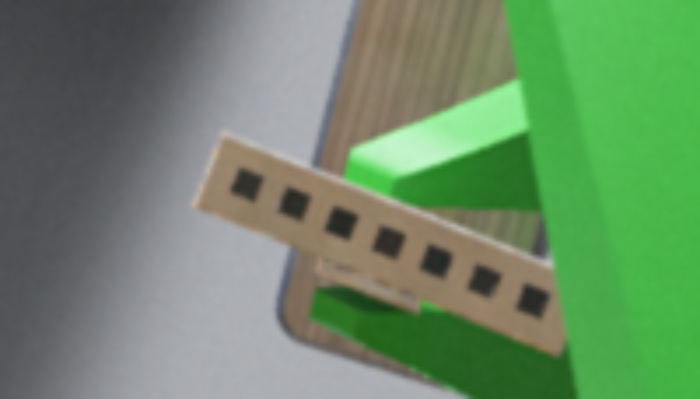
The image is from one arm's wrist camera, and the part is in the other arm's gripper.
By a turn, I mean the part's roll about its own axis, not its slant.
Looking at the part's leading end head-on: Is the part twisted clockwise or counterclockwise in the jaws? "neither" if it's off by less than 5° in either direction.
Clockwise
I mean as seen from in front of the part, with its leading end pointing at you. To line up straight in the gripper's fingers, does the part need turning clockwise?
No
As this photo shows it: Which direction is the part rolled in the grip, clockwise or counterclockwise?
Clockwise
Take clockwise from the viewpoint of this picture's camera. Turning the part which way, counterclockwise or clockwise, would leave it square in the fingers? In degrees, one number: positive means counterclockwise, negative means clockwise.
7
